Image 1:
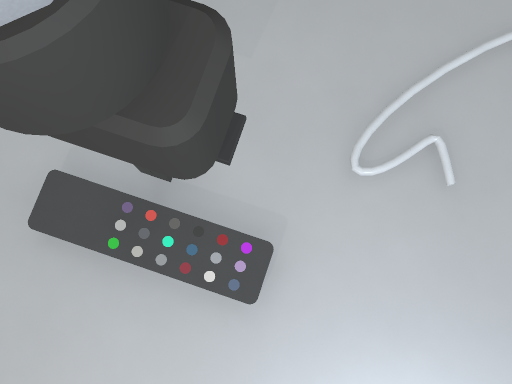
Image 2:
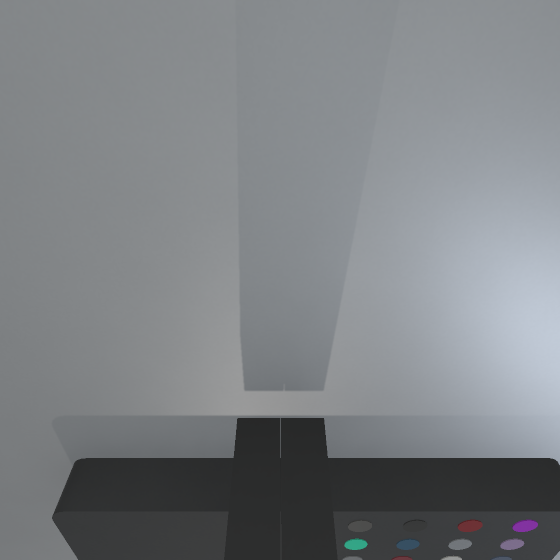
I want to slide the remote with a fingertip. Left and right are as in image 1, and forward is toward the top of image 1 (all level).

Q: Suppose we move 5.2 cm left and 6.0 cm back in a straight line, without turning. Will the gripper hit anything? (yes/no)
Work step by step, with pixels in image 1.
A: Path of the gripper's tip: (161, 163) to (75, 256)
Height above the table: 1.1 cm to 1.1 cm
After 1.9 cm, a finger hits the remote at (134, 197).
Answer: yes
